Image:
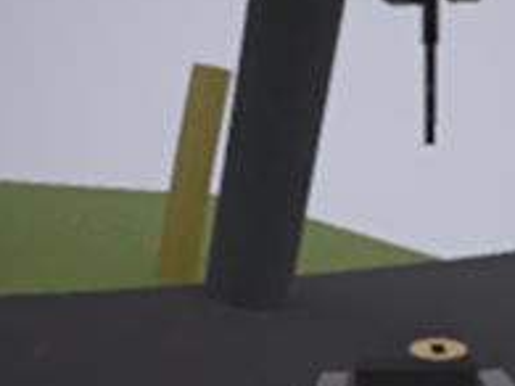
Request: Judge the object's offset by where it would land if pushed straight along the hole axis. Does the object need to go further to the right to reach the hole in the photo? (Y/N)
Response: Y
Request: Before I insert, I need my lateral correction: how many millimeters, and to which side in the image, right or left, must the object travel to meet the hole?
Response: 2.5 mm, right
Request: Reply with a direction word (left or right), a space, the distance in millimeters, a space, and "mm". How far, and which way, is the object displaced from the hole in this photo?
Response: left 2.5 mm
